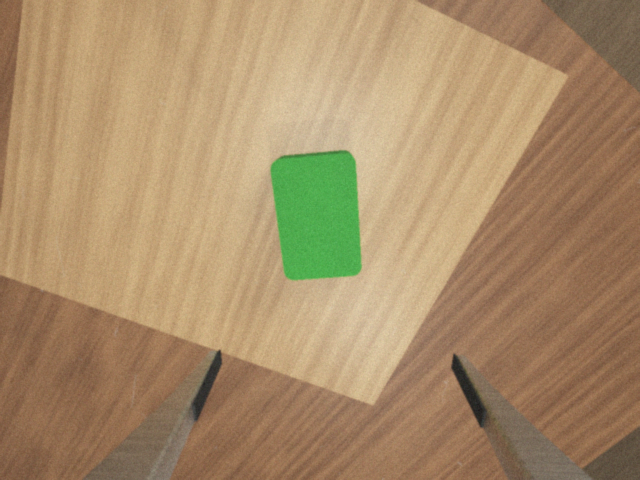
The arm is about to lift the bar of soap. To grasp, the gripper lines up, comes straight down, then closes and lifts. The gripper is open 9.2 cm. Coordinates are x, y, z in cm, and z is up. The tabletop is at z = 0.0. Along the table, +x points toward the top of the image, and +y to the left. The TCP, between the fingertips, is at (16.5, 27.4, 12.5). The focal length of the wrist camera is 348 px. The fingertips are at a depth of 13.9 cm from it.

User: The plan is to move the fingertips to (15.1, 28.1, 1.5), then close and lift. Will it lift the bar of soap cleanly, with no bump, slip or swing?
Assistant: No

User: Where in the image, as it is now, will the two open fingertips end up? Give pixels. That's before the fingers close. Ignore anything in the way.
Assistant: (257, 274) and (386, 275)

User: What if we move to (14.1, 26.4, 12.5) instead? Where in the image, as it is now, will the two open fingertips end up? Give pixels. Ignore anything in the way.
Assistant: (249, 405) and (467, 410)

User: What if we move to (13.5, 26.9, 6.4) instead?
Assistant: (264, 334) and (419, 336)

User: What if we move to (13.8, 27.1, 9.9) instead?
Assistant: (246, 368) and (431, 372)

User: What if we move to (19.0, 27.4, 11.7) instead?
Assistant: (221, 293) and (453, 297)

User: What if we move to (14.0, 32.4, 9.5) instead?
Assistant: (144, 359) and (324, 362)

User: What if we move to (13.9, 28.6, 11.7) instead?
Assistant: (204, 393) and (410, 397)

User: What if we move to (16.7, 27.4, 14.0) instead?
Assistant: (208, 380) and (467, 385)
